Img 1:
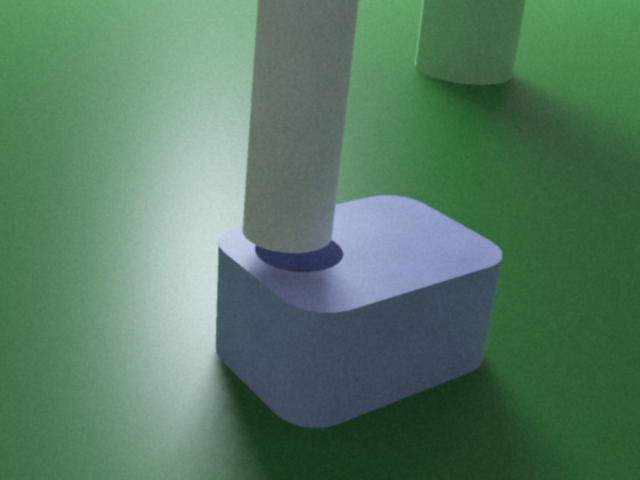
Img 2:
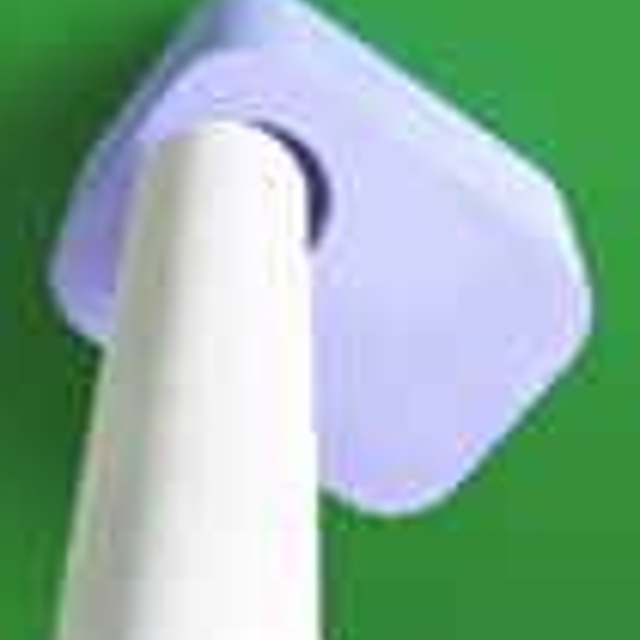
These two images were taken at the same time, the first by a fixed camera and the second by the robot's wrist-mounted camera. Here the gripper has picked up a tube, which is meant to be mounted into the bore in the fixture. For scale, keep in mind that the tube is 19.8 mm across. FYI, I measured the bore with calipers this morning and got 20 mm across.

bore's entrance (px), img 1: (299, 250)
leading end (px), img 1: (287, 233)
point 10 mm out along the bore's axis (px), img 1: (302, 210)
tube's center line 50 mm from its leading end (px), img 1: (308, 3)
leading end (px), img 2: (218, 200)
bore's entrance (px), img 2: (247, 200)
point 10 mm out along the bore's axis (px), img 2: (244, 232)
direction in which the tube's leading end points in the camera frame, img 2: [0.05, -0.58, 0.82]
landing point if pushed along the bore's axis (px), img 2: (220, 184)
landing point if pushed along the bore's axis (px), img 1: (285, 254)
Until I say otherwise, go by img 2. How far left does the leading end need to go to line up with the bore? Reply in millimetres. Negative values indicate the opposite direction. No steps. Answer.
-3
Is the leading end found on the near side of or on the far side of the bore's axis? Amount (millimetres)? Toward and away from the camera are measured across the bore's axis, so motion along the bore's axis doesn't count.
near side, 2 mm
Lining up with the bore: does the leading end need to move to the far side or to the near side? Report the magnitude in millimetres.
far side, 2 mm
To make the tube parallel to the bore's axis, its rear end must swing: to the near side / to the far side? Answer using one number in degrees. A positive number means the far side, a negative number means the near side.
-1
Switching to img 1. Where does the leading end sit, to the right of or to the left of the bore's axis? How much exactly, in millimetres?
left, 3 mm
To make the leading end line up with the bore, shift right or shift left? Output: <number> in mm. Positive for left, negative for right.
-3
